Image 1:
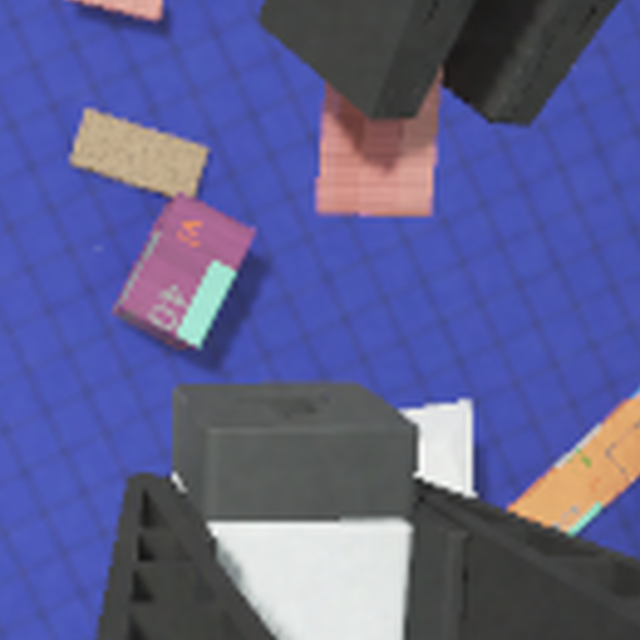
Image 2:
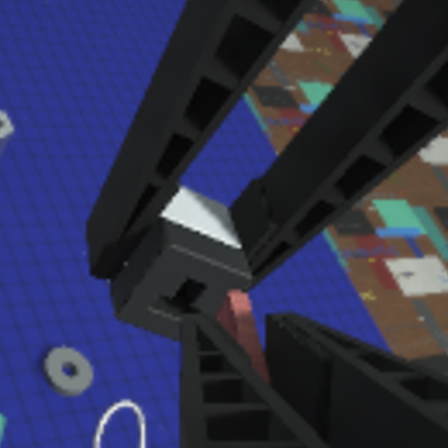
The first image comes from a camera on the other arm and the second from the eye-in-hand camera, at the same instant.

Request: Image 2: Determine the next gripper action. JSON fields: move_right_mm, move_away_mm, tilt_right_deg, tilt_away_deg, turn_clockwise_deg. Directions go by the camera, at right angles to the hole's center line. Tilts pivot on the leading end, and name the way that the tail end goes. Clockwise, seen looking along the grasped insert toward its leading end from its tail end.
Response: {"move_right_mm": -6.7, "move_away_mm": 11.5, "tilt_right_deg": 3, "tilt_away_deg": -1, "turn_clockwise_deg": 16}
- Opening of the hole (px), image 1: [288, 402]
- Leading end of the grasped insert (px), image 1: [384, 215]
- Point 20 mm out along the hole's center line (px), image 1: [300, 182]
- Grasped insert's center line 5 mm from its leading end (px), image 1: [389, 150]
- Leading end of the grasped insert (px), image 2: [229, 309]
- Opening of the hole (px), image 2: [183, 299]
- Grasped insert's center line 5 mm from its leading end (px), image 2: [234, 331]
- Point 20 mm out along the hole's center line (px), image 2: [204, 378]
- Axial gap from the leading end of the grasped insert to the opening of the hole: 18 mm
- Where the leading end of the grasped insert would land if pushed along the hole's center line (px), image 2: [206, 240]
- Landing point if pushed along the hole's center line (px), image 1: [369, 437]
